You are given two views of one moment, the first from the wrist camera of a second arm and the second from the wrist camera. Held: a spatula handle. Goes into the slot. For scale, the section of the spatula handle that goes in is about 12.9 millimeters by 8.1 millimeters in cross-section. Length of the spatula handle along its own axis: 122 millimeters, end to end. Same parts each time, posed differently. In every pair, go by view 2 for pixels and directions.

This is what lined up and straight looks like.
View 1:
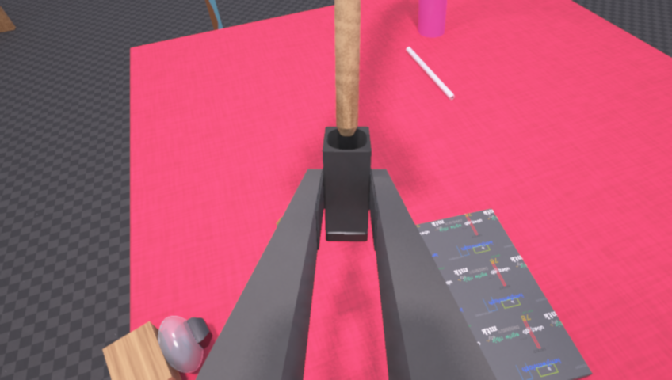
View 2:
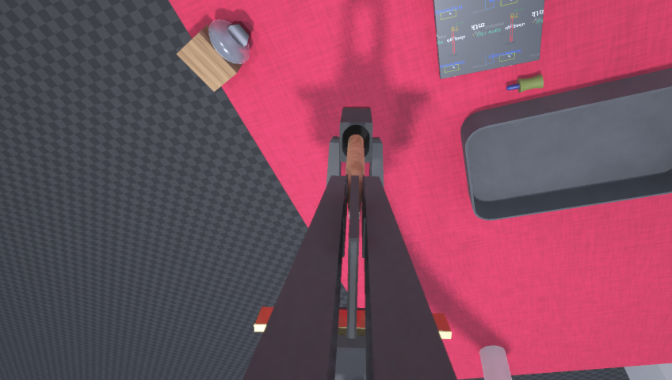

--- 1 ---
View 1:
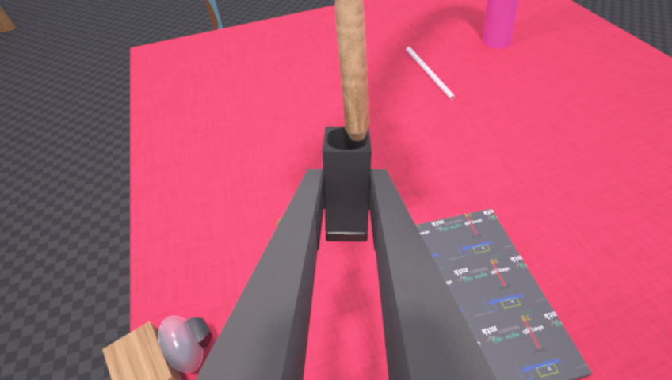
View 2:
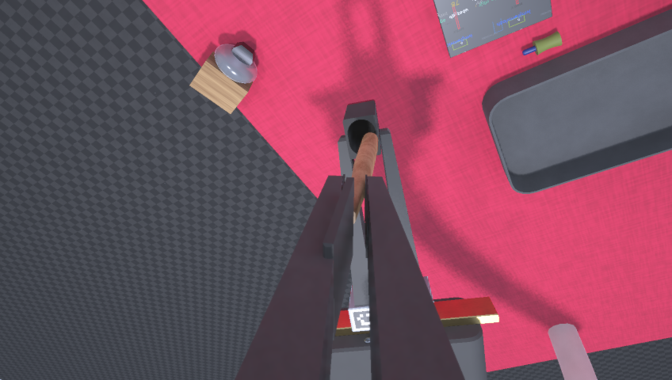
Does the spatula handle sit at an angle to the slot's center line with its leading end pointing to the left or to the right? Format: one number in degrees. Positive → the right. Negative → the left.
+5
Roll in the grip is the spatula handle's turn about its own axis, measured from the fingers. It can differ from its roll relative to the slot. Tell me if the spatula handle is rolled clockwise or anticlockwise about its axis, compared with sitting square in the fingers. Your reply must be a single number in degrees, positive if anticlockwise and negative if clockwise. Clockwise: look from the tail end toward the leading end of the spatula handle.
0
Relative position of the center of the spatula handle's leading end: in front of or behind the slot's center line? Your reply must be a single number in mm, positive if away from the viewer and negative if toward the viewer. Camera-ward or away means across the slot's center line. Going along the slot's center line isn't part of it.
+1.8
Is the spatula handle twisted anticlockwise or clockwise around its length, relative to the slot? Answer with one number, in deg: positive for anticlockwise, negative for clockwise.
-11
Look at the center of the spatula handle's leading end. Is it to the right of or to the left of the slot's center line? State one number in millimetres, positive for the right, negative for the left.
+4.7
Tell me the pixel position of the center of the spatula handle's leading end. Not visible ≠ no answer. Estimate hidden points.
(370, 142)
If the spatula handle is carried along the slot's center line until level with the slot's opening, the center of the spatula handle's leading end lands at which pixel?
(370, 141)
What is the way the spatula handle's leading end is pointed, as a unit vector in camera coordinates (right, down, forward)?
[0.16, -0.42, 0.89]
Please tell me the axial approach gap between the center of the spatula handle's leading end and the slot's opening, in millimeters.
2.1 mm

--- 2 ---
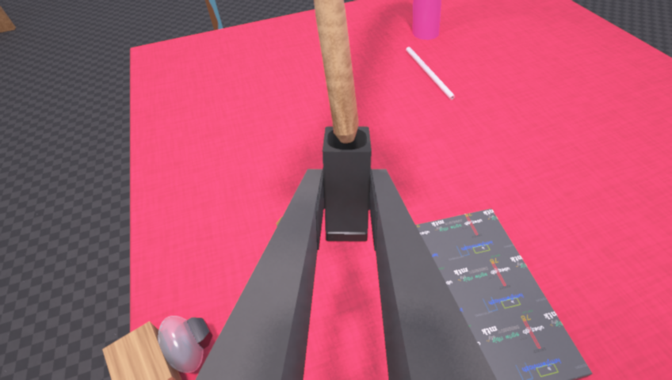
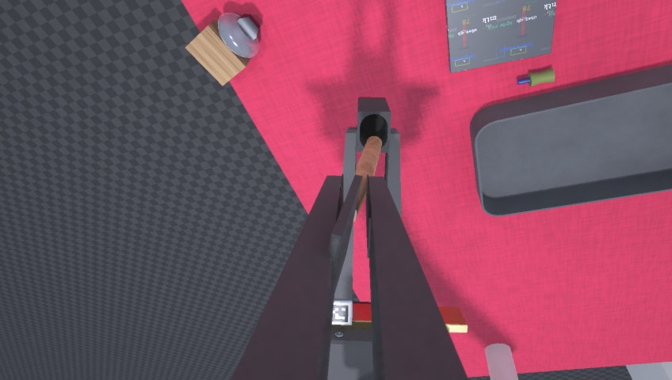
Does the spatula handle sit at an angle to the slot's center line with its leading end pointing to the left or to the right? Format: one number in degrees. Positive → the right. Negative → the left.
+7
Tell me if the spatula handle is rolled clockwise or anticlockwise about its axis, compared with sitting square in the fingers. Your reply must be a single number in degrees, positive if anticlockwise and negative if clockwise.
-9
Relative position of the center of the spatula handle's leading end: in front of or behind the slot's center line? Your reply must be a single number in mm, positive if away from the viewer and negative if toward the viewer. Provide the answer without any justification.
+6.4
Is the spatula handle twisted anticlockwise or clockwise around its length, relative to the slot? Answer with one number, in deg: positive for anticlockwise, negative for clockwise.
-9
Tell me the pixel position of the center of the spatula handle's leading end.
(374, 145)
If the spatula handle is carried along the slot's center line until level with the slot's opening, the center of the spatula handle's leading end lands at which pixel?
(373, 144)
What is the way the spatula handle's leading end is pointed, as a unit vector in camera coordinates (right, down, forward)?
[0.18, -0.39, 0.90]
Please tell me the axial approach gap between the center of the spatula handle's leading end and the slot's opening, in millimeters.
3.0 mm
